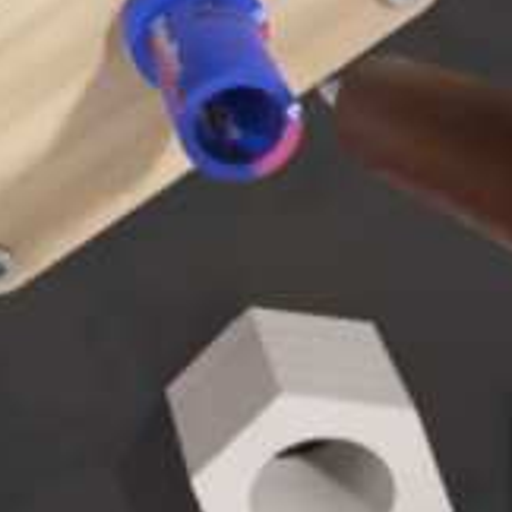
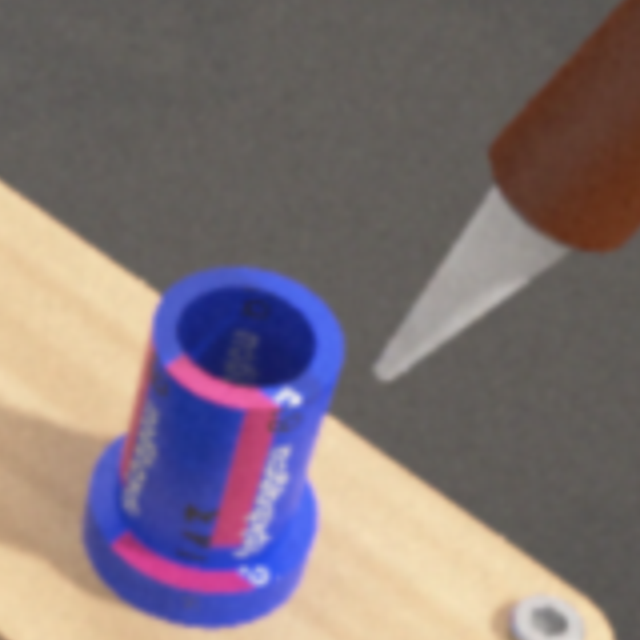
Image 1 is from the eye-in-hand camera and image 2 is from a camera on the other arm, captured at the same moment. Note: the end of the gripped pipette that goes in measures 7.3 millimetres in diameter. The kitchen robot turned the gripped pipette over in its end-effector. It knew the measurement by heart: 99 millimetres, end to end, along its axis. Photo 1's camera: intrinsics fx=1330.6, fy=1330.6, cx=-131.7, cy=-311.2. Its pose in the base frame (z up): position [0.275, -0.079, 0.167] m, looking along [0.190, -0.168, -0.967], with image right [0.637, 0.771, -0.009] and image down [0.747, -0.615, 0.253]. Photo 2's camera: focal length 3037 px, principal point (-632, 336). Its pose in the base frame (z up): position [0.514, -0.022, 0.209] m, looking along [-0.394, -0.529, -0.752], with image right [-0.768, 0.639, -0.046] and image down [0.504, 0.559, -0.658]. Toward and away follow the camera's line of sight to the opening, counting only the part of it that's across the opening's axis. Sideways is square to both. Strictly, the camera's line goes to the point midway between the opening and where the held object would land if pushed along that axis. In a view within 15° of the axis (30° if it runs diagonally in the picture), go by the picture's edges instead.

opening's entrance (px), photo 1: (239, 125)
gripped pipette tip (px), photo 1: (324, 87)
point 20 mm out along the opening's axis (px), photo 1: (290, 237)
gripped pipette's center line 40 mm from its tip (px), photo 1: (479, 151)
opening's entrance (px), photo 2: (246, 336)
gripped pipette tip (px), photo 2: (382, 372)
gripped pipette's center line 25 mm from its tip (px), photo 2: (599, 148)
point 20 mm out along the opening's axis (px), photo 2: (293, 154)
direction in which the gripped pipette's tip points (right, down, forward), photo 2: [-0.36, 0.62, 0.69]
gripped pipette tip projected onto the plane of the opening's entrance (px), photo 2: (370, 411)
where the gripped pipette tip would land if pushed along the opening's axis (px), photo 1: (312, 66)
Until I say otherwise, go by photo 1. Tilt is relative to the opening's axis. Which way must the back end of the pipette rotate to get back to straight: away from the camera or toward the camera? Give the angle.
Away from the camera, 22°
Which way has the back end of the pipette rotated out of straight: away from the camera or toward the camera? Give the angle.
Toward the camera, 22°
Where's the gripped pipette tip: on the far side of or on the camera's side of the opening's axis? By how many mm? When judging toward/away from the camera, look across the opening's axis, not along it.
camera's side, 3.1 mm
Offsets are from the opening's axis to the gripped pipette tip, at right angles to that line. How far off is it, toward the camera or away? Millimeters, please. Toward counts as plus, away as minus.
+3.1 mm
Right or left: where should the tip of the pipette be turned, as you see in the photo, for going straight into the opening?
right
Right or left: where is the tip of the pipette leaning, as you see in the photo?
left
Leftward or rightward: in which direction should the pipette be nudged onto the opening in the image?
Leftward
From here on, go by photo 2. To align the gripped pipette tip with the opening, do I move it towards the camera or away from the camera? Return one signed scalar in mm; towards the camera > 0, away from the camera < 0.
-4.1
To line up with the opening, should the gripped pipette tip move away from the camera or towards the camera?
away
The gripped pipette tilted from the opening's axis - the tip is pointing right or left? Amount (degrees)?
left, 22 degrees
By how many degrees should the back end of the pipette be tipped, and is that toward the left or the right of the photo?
22°, toward the left.
